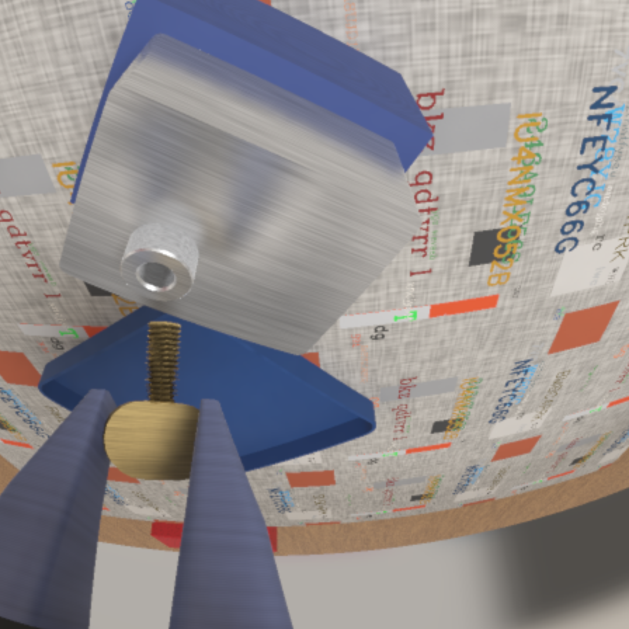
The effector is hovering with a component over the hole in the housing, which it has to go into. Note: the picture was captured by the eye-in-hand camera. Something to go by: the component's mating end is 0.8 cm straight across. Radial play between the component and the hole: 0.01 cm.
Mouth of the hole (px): (155, 277)
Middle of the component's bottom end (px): (164, 324)
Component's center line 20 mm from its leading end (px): (161, 408)
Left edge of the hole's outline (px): (138, 272)
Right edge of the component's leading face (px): (180, 325)
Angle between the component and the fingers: 29 degrees
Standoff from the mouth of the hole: 4.3 mm
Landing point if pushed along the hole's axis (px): (167, 310)
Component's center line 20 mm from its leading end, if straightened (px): (149, 397)

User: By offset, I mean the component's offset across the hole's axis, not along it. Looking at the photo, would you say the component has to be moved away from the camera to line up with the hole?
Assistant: No

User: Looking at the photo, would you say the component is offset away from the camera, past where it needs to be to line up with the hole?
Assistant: Yes

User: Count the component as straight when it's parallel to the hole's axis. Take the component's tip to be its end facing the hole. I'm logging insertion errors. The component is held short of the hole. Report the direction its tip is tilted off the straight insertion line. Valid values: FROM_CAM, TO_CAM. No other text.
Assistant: TO_CAM

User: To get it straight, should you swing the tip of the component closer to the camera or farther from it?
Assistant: farther

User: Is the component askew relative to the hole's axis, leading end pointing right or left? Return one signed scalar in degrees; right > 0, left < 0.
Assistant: -10

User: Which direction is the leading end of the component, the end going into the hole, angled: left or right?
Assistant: left

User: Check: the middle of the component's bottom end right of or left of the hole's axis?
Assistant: Right

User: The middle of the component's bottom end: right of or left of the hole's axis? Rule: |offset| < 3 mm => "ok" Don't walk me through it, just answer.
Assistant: Right
